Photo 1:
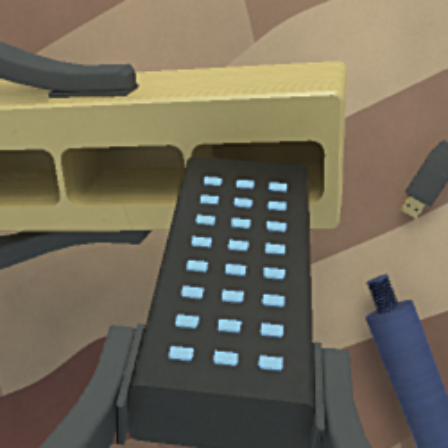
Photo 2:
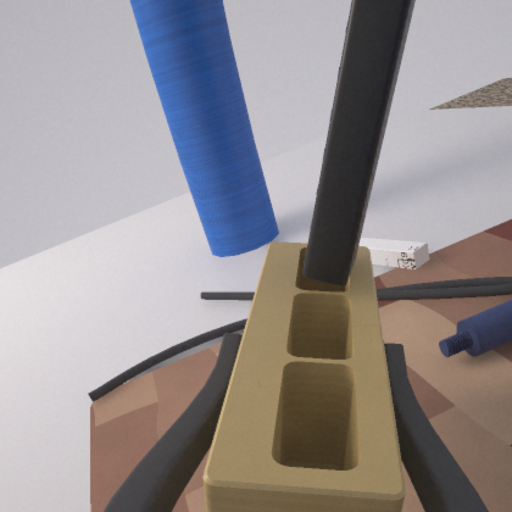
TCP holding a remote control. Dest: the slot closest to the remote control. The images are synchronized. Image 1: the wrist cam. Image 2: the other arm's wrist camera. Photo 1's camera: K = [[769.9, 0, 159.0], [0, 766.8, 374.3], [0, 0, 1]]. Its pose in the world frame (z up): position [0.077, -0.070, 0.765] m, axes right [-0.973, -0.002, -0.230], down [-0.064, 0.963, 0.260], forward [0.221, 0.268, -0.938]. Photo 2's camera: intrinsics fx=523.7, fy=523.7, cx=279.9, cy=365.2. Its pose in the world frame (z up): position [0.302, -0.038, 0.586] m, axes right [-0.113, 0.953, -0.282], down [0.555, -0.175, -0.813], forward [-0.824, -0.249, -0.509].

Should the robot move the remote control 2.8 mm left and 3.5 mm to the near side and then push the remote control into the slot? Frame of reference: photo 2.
No. That move goes the wrong way. Tilt the remote control's back end 6.9° left and 4.4° to the near side, pivoting on its tip. Roll it 8.5° counterclockwise, as seen from its back end. Shift the remote control 2.8 mm left and 3.5 mm to the far side. Then push it straight in.
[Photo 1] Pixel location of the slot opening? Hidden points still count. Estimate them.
(256, 173)
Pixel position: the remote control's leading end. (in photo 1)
(245, 184)
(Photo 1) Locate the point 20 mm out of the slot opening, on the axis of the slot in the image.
(249, 195)
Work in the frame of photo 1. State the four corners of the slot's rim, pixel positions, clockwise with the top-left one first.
(189, 144), (325, 139), (323, 203), (194, 204)
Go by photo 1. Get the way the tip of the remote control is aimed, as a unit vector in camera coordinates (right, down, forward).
[0.13, -0.64, 0.76]
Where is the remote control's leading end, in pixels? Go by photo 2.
(330, 265)
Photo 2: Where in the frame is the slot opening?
(323, 267)
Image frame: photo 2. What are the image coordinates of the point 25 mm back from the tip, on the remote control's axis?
(344, 200)
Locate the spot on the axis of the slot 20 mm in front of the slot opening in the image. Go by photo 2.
(327, 218)
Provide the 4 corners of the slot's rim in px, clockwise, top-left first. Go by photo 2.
(300, 246), (348, 248), (350, 292), (294, 289)
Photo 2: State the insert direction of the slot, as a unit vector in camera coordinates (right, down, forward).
[-0.02, 0.83, 0.56]
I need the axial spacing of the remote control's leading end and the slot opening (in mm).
2.7
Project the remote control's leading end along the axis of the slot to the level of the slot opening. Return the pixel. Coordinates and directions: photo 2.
(330, 271)
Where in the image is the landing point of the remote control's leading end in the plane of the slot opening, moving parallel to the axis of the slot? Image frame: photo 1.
(246, 182)
